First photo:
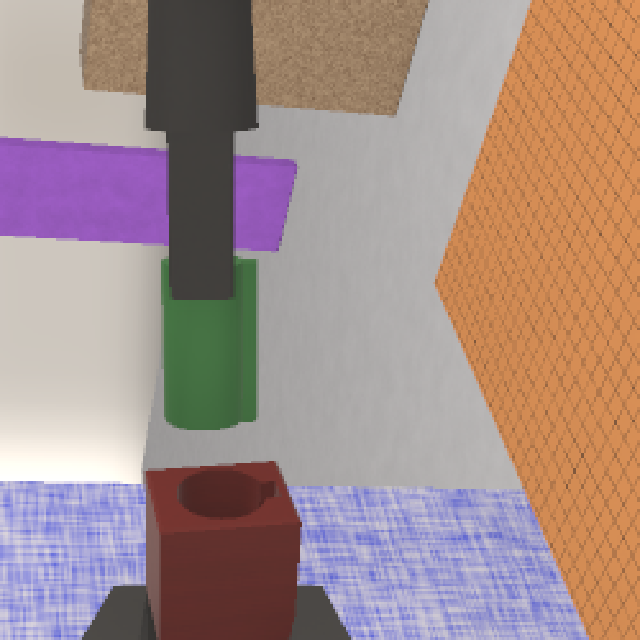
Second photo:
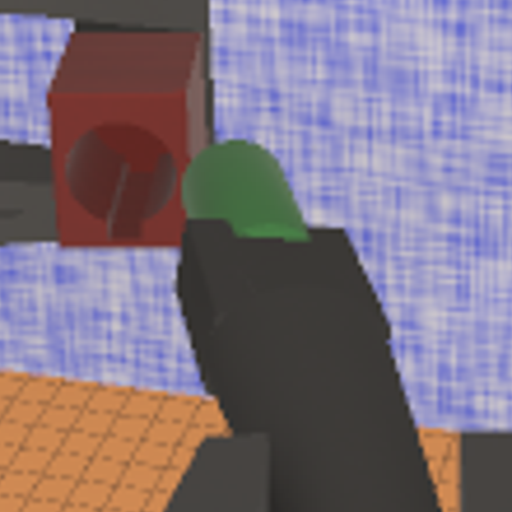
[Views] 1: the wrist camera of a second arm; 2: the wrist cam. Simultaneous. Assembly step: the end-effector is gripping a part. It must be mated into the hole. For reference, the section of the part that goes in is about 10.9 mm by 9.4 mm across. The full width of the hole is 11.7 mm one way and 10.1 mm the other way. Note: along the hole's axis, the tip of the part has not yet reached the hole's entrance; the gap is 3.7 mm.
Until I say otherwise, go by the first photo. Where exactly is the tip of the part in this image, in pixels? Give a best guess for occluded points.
(204,419)

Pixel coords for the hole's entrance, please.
(221,493)

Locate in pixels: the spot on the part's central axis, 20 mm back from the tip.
(202,250)

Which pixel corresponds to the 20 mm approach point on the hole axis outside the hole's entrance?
(225,332)

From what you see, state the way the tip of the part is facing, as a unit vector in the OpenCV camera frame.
[0.00, 0.95, 0.31]

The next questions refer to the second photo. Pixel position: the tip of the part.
(232,186)

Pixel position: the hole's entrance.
(121,173)

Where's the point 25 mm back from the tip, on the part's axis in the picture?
(279,309)

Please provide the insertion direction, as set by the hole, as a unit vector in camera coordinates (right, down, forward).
[-0.01, -0.40, 0.92]

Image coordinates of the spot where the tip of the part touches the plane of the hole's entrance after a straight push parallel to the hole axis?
(235,170)

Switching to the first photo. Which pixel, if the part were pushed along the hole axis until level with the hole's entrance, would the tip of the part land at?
(203,445)

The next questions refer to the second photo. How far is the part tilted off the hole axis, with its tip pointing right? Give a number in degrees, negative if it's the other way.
-12

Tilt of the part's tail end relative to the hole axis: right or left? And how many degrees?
12° right

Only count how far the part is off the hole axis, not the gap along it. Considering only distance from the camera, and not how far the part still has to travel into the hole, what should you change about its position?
Move it farther from the camera

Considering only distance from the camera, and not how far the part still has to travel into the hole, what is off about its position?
It is too close to the camera

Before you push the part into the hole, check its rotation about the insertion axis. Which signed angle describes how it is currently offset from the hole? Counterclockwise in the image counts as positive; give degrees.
-10°

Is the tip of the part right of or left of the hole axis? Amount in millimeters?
10.0 mm right

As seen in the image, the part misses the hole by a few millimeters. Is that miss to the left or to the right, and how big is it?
To the right, 10.0 mm
